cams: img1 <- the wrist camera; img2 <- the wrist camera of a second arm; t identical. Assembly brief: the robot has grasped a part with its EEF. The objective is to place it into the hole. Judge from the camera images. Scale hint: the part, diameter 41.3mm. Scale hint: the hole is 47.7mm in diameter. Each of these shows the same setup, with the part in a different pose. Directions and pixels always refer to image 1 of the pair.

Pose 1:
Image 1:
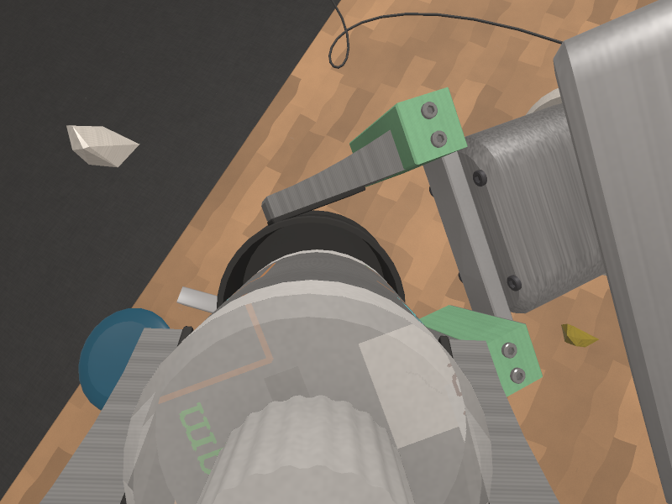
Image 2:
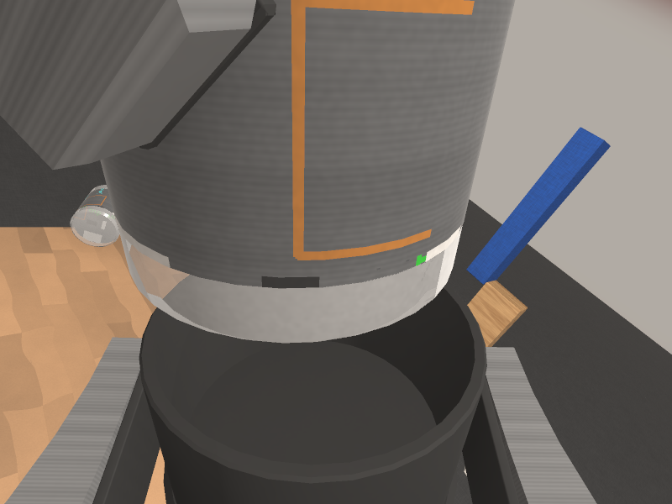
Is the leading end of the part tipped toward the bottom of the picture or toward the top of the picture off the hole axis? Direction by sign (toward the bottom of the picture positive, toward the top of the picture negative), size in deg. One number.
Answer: 0

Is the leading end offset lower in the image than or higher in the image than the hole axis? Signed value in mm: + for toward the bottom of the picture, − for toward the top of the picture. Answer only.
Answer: 2.6

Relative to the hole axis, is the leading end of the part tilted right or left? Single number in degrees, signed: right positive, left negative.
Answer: 0
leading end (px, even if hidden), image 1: [317, 335]
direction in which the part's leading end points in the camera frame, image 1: [-0.03, -0.10, 0.99]

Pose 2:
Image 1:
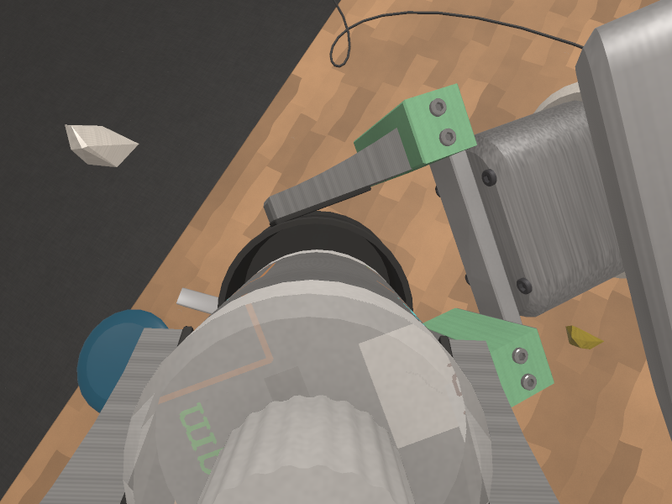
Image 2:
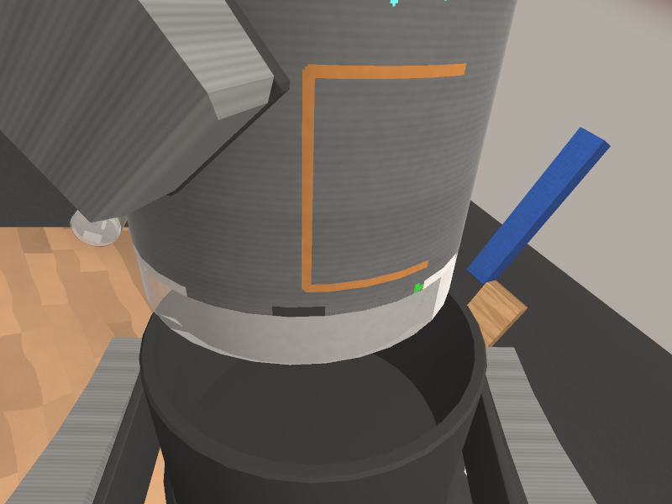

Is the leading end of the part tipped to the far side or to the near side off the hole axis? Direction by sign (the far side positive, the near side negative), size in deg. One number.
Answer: 0

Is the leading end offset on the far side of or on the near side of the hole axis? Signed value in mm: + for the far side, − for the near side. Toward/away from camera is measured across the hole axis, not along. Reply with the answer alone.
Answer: 2.4

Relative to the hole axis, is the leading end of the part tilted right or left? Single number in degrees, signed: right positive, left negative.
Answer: 0
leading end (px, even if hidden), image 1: [317, 335]
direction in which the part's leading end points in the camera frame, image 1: [-0.03, -0.10, 0.99]

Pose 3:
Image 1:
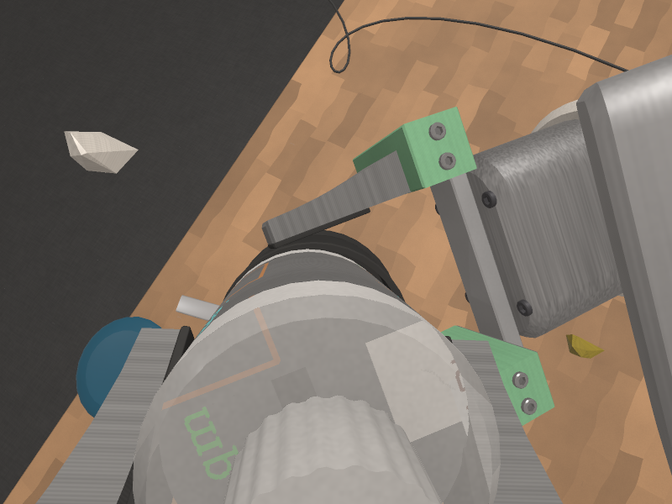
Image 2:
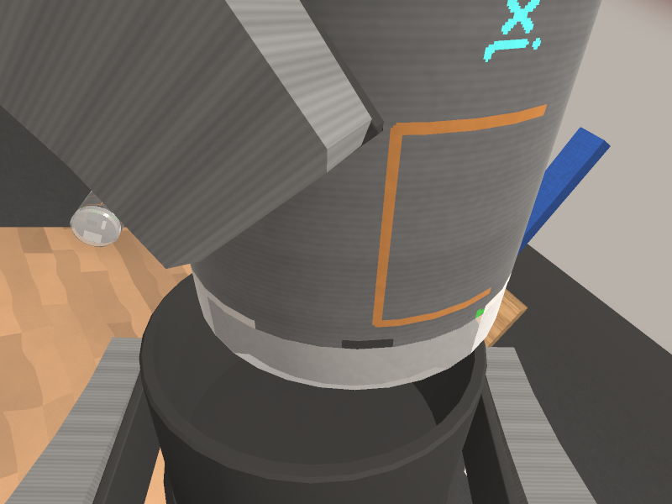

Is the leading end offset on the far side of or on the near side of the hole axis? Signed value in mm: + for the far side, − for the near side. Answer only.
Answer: -3.9

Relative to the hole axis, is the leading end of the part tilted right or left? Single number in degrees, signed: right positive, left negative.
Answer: -4
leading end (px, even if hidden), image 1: [307, 334]
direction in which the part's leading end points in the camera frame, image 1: [-0.10, -0.10, 0.99]

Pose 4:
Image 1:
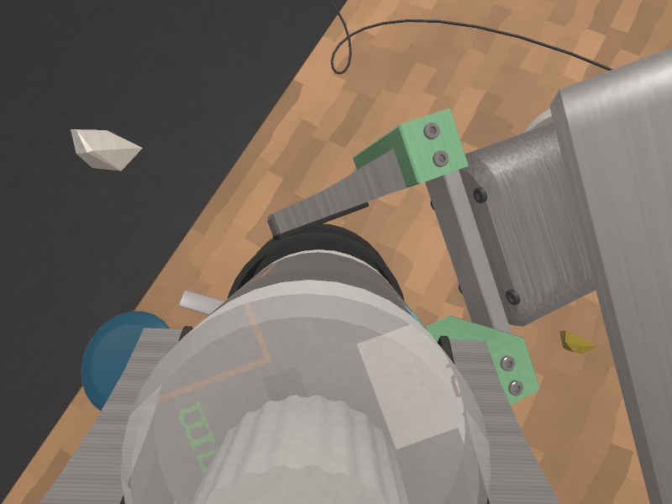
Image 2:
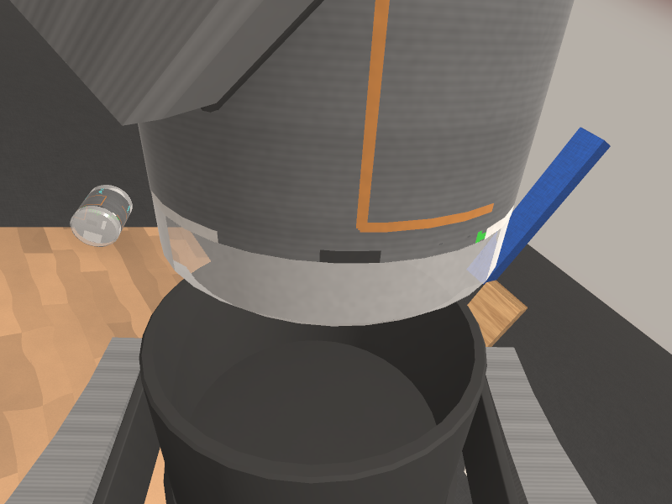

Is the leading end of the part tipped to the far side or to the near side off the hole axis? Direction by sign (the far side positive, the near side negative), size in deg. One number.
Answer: 0

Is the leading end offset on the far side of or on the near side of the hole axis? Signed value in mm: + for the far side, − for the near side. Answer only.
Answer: -2.1

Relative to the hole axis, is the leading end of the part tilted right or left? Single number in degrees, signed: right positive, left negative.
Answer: 1
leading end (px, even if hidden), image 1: [319, 335]
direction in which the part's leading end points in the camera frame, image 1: [-0.01, -0.10, 1.00]

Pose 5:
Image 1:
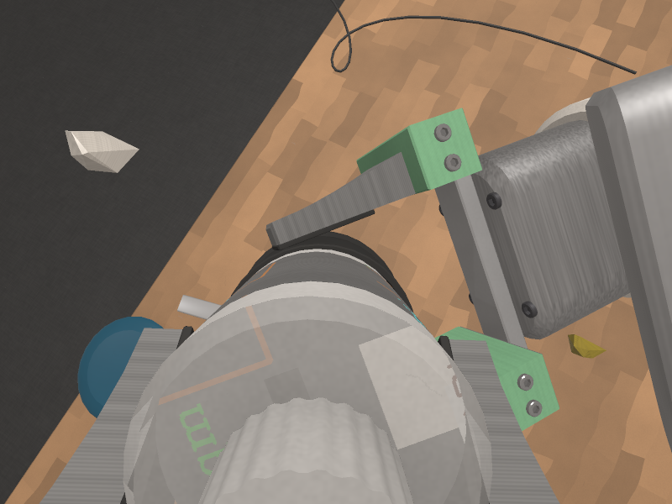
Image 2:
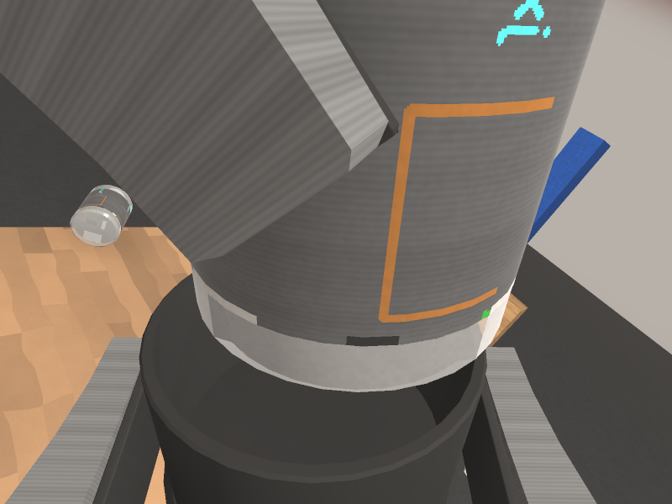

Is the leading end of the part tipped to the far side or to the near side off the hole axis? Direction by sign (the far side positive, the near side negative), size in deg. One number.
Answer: 0

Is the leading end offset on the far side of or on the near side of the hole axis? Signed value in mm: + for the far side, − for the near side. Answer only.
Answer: -4.5

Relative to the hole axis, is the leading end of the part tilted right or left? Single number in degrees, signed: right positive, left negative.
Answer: 0
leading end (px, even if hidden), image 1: [317, 334]
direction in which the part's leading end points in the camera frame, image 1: [-0.03, -0.11, 0.99]

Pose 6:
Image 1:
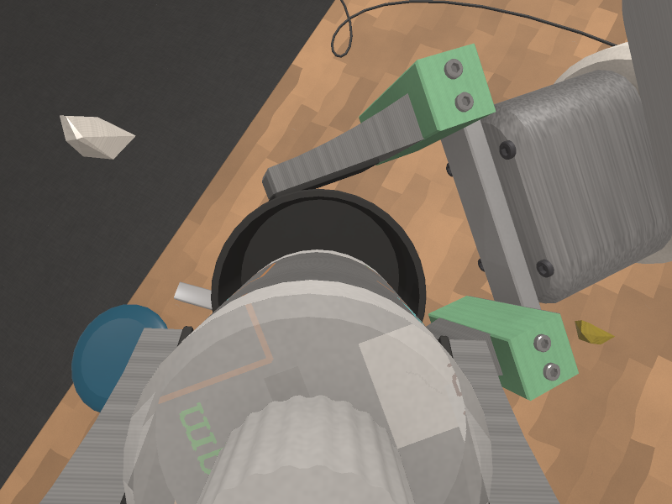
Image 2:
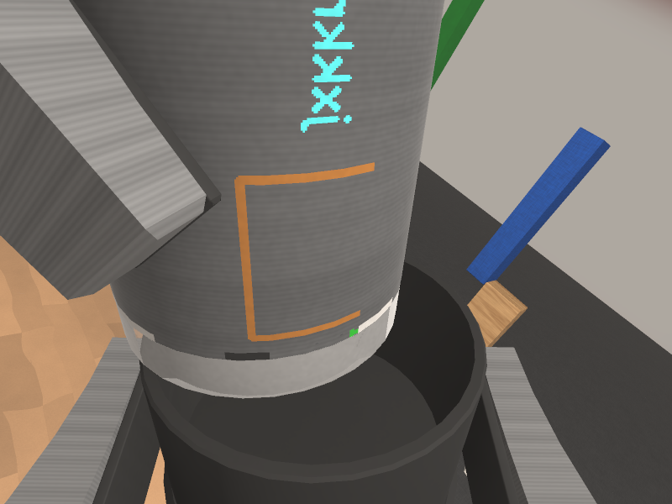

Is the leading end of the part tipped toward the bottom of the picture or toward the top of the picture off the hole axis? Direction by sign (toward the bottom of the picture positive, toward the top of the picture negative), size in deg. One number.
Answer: 0

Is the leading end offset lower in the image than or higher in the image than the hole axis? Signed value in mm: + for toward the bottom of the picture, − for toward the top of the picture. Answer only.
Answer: 9.0

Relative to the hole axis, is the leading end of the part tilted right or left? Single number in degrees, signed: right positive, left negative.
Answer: 0
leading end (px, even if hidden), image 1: [317, 335]
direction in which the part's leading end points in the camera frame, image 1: [-0.03, -0.10, 0.99]
